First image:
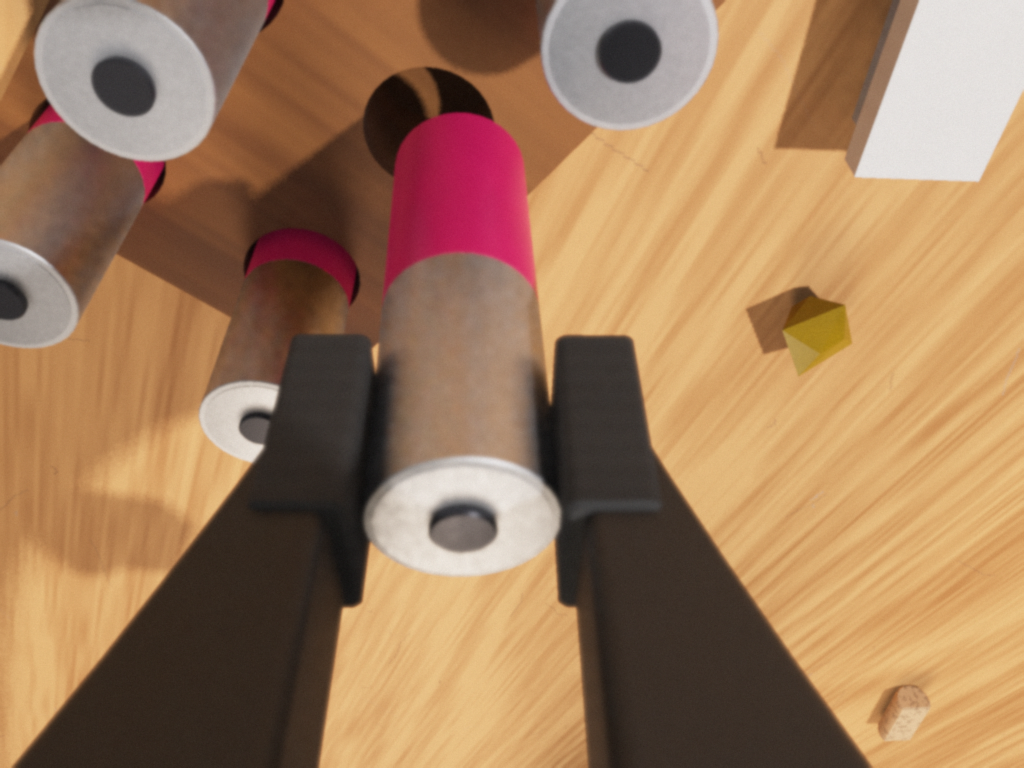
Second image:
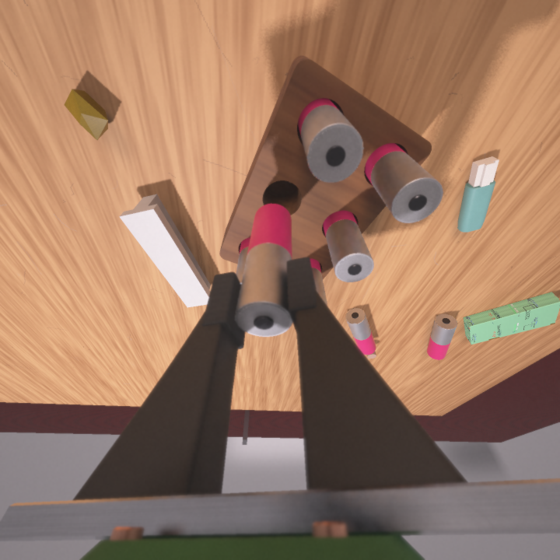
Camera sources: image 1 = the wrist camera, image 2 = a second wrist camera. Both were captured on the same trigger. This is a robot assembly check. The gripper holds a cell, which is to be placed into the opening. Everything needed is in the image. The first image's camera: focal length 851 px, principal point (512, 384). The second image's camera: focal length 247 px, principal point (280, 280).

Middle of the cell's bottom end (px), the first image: (460, 171)
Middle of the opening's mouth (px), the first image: (429, 131)
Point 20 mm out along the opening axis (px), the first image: (422, 190)
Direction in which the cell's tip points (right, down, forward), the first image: [-0.05, -0.71, 0.71]
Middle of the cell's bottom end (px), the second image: (272, 220)
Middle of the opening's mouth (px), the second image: (282, 199)
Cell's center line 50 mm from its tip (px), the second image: (267, 282)
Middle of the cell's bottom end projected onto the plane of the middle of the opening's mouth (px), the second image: (273, 205)
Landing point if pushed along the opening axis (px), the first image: (463, 120)
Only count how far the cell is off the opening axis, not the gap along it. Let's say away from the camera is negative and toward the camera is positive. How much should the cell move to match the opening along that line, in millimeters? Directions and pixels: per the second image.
+3.6 mm
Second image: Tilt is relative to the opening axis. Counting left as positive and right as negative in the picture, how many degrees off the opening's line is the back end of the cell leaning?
2°
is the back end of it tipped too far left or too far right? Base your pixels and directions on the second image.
left
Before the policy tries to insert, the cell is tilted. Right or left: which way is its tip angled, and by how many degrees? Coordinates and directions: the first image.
Left, 2 degrees
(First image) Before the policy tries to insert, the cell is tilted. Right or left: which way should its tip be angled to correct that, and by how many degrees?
Right, 2 degrees
